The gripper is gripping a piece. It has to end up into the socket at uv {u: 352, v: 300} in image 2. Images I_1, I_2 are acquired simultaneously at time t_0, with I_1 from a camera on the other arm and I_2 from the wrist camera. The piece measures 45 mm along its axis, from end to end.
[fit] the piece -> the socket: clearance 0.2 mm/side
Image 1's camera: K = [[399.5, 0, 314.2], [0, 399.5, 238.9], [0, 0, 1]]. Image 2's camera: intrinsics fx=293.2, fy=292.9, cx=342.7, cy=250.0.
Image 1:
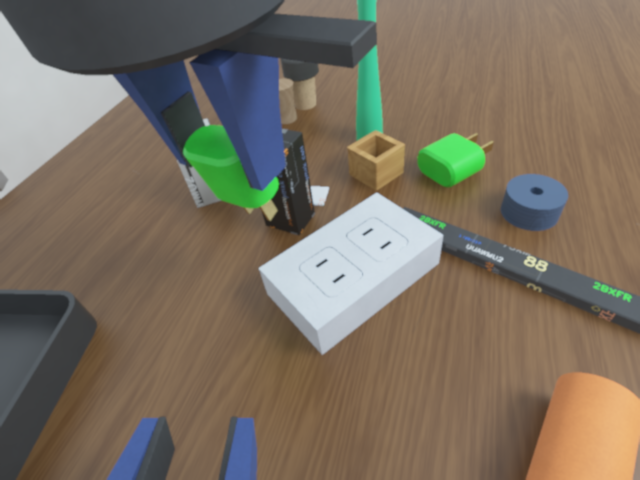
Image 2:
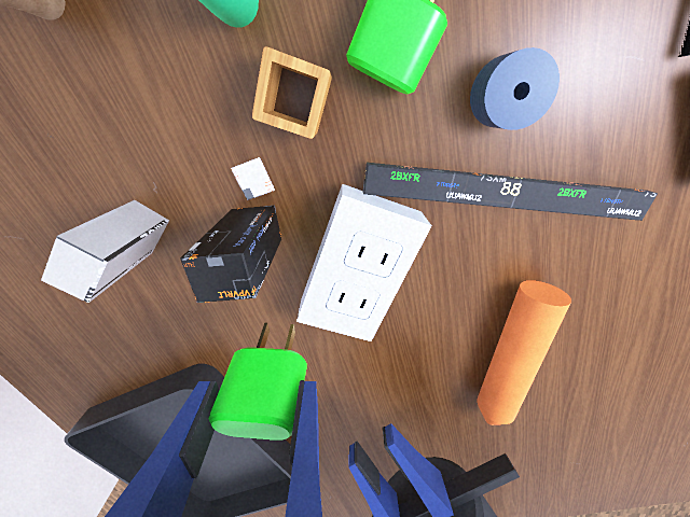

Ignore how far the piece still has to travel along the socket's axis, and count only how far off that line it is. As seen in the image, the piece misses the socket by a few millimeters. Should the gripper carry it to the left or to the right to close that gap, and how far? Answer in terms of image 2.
To the right, 35.5 mm
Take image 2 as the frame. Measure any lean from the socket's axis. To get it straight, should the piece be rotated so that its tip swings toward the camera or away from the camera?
Away from the camera
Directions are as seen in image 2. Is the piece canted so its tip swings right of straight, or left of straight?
Right
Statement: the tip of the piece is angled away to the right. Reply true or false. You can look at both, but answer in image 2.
true
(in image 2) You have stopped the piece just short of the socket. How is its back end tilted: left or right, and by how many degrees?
Left, 3°
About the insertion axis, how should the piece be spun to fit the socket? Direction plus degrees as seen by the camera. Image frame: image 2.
CW 20°
